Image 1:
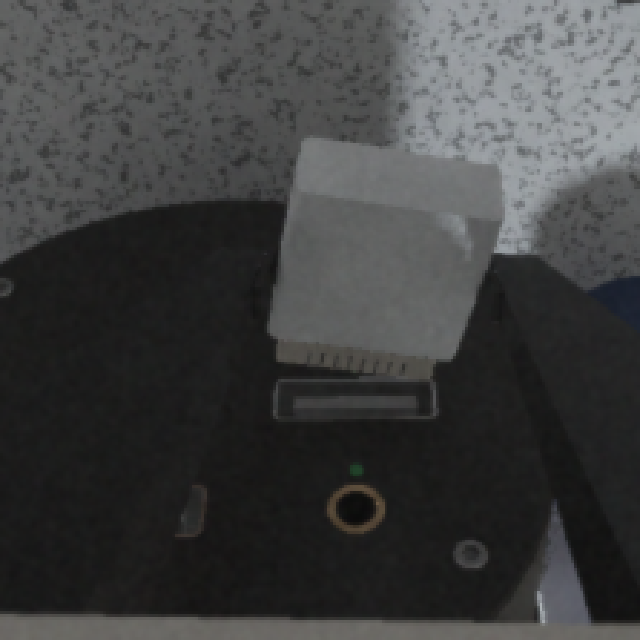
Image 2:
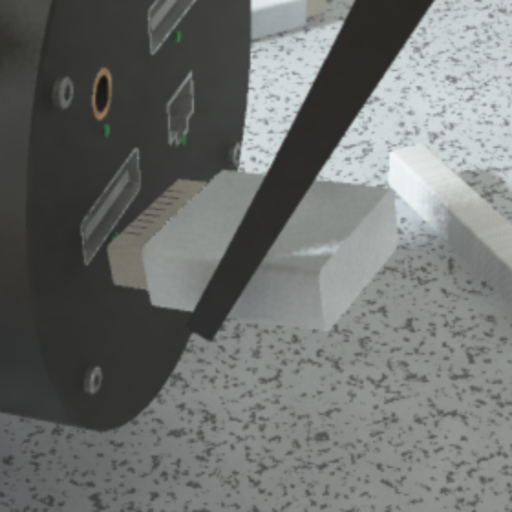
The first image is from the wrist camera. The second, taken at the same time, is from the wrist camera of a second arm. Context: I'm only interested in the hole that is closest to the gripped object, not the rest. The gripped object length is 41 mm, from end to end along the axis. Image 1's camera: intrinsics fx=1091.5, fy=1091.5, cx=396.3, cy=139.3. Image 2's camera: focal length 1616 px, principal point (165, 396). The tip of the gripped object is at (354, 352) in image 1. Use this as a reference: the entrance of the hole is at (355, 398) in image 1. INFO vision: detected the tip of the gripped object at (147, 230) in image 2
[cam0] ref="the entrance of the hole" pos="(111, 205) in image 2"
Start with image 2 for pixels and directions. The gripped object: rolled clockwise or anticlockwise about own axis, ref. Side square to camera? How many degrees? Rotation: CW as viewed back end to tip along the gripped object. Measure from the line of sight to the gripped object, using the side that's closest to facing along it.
32° anticlockwise
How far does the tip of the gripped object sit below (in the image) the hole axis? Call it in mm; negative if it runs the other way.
+3.5
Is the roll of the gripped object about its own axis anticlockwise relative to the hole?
no
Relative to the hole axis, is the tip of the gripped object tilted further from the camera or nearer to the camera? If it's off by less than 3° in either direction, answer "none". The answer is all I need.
further
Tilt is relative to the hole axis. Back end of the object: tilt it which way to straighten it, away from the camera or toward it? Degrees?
Away from the camera, 12°
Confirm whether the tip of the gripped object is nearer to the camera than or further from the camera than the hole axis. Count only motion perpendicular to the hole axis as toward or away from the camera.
further
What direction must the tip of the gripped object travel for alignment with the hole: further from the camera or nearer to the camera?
nearer
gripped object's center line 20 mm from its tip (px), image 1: (376, 273)
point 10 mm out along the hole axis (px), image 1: (355, 355)
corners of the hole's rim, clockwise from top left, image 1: (278, 381), (431, 379), (434, 416), (275, 418)
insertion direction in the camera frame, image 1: [-0.03, 0.83, 0.56]
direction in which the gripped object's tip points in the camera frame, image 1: [-0.19, 0.73, 0.66]
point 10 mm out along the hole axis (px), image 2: (165, 213)
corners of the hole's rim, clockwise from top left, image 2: (136, 148), (139, 187), (85, 264), (81, 224)
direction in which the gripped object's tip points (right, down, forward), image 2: [-0.85, -0.16, 0.49]
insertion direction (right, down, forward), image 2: [-0.94, -0.17, 0.30]
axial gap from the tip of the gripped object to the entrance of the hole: 6.2 mm
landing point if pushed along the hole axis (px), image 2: (113, 225)
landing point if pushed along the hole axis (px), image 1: (354, 379)
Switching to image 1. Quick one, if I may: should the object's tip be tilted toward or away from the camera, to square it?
Toward
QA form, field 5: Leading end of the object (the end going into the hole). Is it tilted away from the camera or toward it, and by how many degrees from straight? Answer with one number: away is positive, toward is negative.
8°
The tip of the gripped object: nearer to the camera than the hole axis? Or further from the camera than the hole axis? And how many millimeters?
4.3 mm further
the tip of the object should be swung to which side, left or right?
right
